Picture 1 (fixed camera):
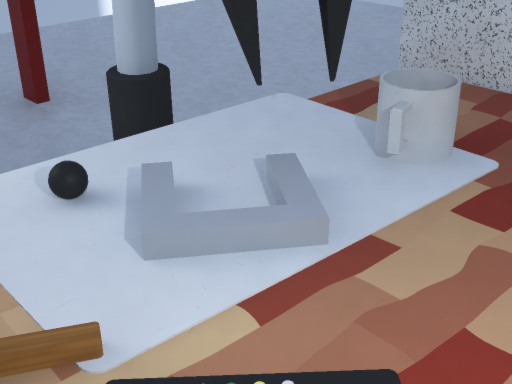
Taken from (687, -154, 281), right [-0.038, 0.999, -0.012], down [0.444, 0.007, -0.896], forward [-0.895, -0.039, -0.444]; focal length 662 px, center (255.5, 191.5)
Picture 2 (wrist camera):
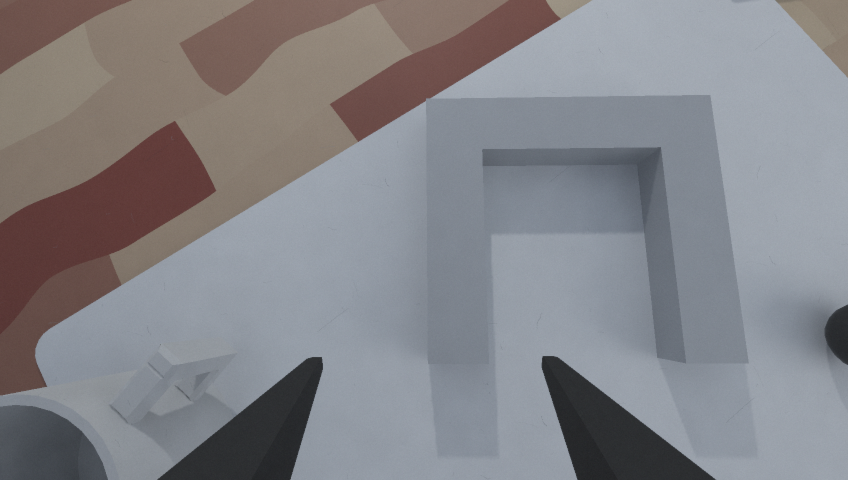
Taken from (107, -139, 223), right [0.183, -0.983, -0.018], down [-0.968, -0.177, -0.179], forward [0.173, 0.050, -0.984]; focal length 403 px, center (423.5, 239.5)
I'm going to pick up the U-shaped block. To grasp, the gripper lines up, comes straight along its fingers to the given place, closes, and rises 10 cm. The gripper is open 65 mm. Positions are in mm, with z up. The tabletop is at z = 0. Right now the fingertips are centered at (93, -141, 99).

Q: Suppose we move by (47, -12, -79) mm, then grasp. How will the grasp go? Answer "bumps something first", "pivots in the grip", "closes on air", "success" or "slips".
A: success

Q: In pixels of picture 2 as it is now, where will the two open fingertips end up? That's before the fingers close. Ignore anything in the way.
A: (408, 254) and (536, 252)
